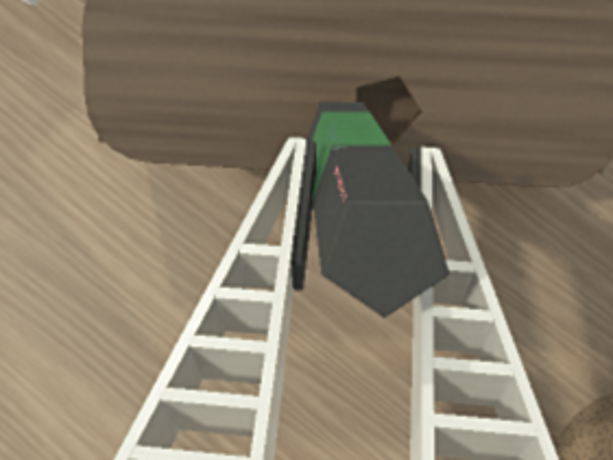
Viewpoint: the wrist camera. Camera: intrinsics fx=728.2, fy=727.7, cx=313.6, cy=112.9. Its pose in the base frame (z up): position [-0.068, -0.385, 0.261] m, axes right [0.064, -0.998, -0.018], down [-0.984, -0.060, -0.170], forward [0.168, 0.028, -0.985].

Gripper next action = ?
Swing the held workpiece's back end 5° to the left and 6° further from the camera, pivoting on its tip. Turn it 16° anticlockwise, as seen from its back end. Move the held workpiece 11.3 mm to the right and 2.4 mm nearer to the camera. Then push it straight in.

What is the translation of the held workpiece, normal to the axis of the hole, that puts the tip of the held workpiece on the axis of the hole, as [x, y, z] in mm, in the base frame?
[3.5, -10.8, 1.7]

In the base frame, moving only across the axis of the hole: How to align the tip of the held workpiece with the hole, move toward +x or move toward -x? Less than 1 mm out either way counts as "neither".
+x

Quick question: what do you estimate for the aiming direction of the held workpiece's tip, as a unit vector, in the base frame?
[0.33, 0.07, -0.94]

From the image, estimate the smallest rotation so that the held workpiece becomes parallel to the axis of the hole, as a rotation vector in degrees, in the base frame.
[-4, -6, -2]
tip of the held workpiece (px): (340, 130)
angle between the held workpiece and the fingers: 44°
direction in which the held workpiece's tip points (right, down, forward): [-0.03, -0.17, 0.99]
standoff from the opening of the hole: 6.7 mm
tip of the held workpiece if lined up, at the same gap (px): (386, 117)
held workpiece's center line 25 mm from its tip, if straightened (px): (339, 166)
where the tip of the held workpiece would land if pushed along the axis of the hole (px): (340, 122)
